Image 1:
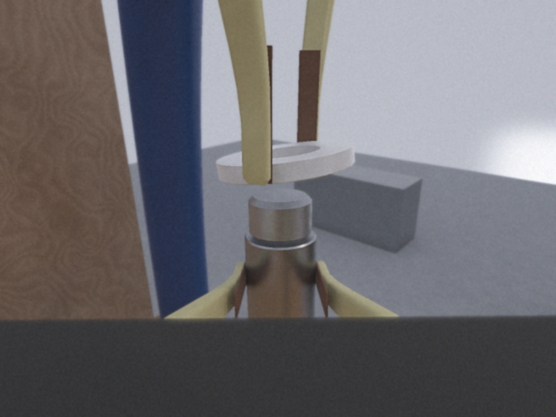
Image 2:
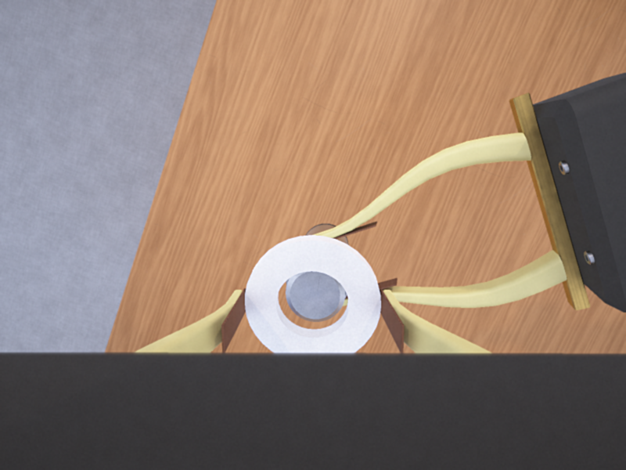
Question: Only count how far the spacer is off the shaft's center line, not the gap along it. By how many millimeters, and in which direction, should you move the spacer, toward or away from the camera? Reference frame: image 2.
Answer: 2.5 mm away from the camera
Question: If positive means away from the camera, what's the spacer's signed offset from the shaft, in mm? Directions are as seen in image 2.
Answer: -2.5 mm
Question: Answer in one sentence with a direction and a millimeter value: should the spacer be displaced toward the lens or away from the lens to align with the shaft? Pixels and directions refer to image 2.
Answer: It should be displaced 2.5 mm away from the lens.
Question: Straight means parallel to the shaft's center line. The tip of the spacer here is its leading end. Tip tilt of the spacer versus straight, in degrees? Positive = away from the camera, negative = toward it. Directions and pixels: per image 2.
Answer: -6°
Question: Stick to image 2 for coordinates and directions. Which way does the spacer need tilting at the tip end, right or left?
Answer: Right
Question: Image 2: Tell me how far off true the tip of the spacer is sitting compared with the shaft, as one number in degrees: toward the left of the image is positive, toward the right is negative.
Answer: 3°
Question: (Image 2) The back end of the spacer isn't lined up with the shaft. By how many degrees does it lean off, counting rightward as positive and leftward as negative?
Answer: +3°
